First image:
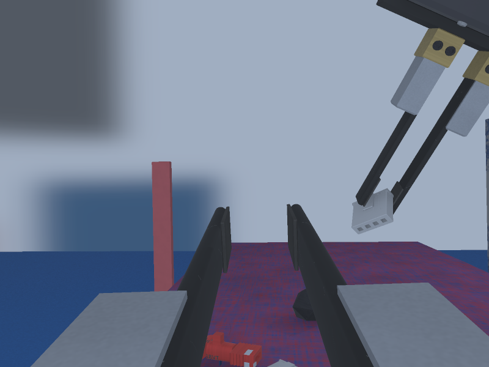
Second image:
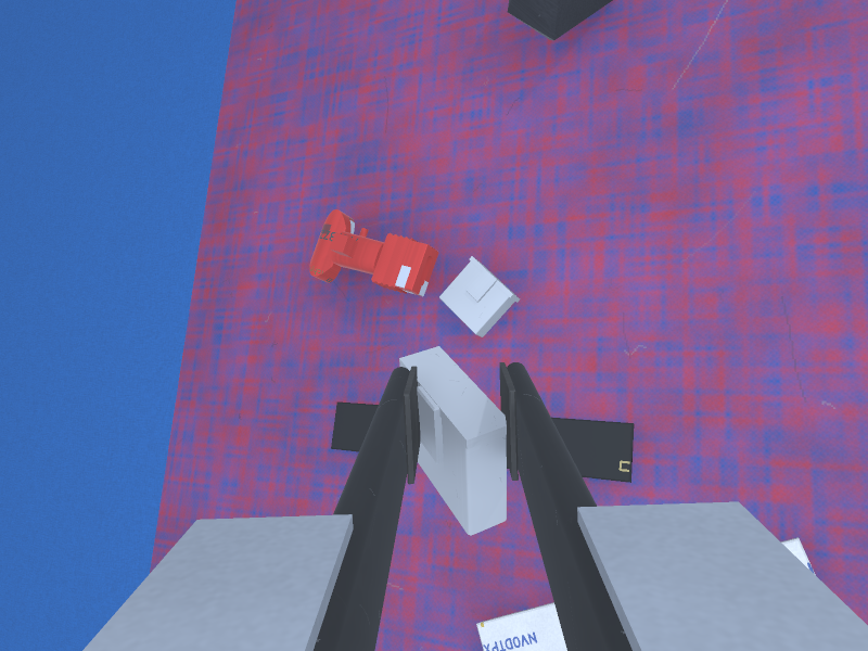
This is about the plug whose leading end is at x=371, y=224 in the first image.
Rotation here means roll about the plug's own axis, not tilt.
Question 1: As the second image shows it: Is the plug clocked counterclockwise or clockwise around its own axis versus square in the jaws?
Counterclockwise
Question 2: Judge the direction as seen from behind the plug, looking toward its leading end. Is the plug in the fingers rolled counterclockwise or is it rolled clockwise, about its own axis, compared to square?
Counterclockwise
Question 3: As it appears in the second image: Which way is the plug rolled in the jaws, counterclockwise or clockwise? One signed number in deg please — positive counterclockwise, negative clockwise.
26
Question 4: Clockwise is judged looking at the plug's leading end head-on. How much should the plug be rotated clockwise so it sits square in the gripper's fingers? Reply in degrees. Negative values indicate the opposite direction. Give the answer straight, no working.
-26
